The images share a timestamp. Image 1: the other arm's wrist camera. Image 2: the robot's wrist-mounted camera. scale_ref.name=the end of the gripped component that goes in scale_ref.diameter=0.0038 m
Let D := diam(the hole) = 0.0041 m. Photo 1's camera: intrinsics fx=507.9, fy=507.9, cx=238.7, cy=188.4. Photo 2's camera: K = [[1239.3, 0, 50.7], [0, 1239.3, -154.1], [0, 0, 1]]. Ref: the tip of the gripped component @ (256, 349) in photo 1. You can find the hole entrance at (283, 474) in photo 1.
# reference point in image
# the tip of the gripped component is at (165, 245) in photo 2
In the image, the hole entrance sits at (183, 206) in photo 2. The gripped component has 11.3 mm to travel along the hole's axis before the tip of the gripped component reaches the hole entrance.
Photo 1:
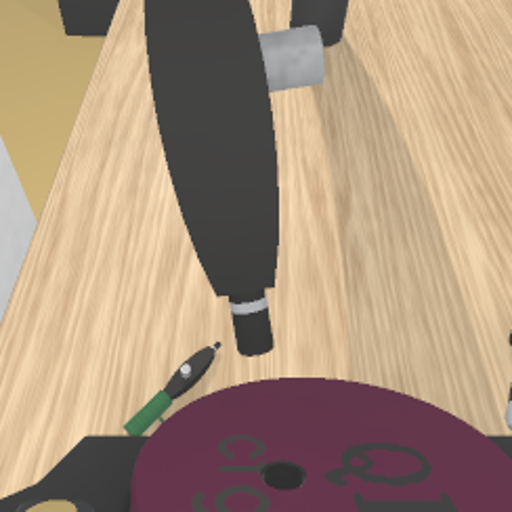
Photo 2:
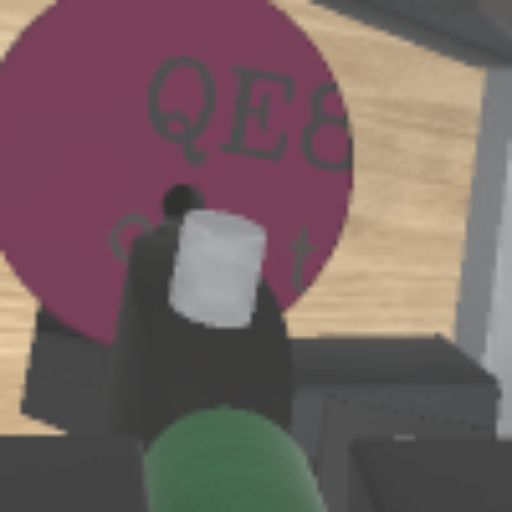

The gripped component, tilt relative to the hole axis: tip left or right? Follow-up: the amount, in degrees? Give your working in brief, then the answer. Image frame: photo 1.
Tip at (256, 349)
30 mm back along its center line: (206, 56)
If it were straight, that would be at (256, 49)
The difference has a component of 51.2 px left
At about 10.12 px/mm, that's 51.2 / 10.12 = 5.1 mm
Its back end leans asin(5.1 / 30) = 10° that way, so its tip points right
Answer: right, 10 degrees

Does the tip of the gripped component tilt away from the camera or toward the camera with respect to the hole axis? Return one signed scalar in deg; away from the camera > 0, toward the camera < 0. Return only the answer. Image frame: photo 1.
-2

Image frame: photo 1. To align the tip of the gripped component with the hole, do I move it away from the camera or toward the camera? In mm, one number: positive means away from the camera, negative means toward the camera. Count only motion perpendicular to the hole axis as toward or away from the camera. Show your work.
Tip at (256, 349), hole at (283, 474)
Gap along the axis ≈ 11.3 mm
Pushed straight in, it lands at (255, 455)
Its miss has a component of 18.0 px away from the camera
Scale that way ≈ 6.13 px/mm
Offset = 18.0 / 6.13 = 2.9 mm
Answer: -2.9
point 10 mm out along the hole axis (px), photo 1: (284, 375)
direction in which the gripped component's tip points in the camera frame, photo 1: [0.17, 0.99, 0.04]
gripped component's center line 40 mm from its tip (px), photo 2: (216, 464)
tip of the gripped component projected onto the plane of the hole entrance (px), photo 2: (149, 226)

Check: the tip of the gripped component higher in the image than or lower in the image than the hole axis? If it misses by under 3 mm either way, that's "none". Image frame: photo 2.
none

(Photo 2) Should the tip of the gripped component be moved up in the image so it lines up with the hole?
yes
